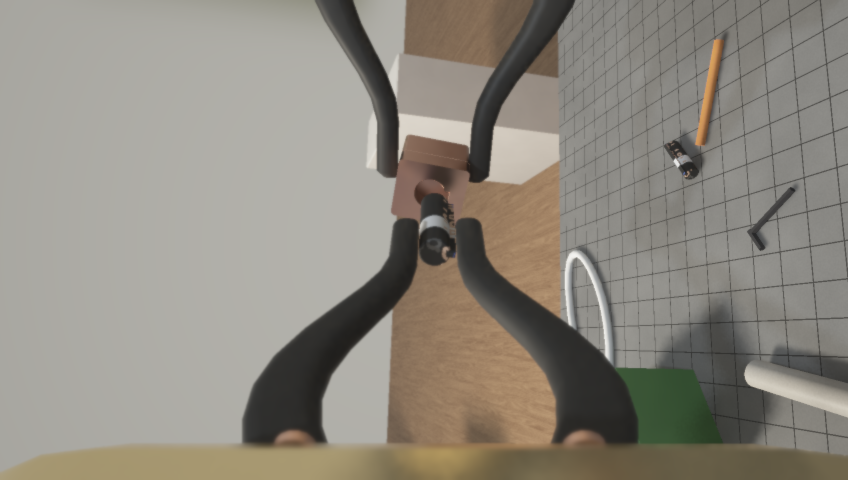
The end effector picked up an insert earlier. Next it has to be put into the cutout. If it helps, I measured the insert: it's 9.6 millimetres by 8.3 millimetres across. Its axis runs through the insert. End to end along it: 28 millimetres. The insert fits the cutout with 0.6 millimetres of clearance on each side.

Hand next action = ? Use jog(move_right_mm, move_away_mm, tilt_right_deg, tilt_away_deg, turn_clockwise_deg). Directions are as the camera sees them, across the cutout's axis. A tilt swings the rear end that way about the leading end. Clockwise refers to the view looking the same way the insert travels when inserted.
jog(-2.0, -0.1, -3, -1, 4)
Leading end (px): (434, 204)
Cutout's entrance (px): (429, 193)
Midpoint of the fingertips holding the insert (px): (437, 226)
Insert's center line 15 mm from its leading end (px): (434, 228)
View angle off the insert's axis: 26 degrees
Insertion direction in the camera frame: [0.06, -0.48, 0.87]
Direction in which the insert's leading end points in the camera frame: [0.02, -0.50, 0.87]
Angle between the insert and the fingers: 0 degrees
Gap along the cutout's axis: 0.007 m
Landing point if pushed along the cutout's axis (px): (435, 194)
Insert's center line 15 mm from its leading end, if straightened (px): (432, 227)
